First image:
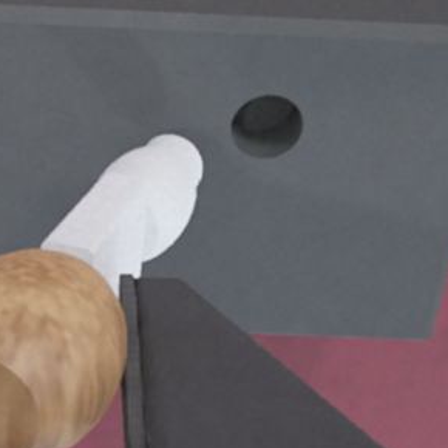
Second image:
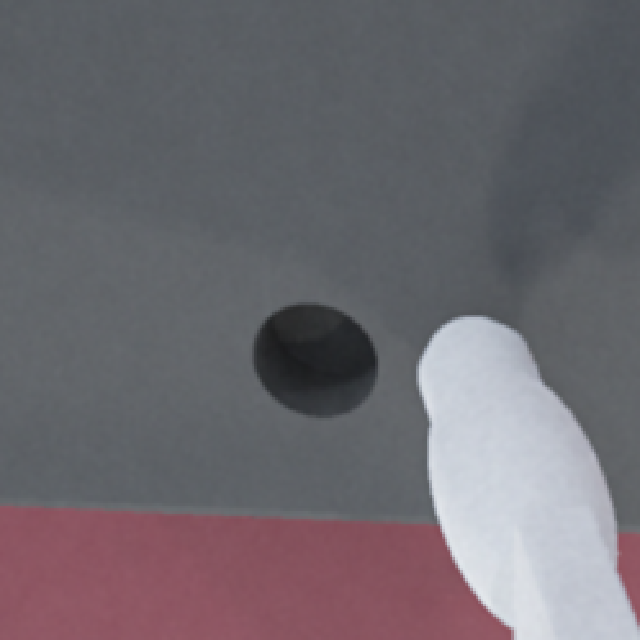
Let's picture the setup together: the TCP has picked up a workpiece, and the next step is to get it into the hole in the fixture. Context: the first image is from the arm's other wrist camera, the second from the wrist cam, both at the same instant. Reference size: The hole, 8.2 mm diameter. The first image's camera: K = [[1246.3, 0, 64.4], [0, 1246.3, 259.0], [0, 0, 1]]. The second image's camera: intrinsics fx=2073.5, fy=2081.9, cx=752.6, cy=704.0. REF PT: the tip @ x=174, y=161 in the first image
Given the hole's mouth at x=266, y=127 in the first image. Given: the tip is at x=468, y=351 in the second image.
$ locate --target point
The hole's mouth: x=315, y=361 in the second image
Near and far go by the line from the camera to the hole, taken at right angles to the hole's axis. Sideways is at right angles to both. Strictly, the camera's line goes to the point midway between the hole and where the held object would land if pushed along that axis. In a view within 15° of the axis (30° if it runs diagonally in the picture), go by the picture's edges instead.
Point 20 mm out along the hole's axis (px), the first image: x=293, y=223
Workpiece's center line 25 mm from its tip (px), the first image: x=114, y=238
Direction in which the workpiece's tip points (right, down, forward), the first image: [0.30, -0.36, 0.88]
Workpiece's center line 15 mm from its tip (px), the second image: x=523, y=502
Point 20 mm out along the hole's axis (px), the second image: x=255, y=512
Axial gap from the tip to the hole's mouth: 3.6 mm
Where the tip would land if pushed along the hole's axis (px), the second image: x=475, y=328
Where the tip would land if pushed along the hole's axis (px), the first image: x=171, y=145

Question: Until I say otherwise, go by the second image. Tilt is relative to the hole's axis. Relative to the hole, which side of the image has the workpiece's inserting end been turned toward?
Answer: Left

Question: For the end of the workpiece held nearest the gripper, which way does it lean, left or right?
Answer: right

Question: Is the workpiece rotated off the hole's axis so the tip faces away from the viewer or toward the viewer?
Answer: Toward

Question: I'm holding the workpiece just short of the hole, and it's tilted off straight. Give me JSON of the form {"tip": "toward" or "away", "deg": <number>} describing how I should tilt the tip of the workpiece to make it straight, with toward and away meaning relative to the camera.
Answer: {"tip": "away", "deg": 5}

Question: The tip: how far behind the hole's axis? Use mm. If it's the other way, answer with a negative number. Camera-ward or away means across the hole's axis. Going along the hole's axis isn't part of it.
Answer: -6.2

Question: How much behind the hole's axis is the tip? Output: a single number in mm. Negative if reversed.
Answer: -6.2

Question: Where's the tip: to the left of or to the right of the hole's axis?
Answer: Right
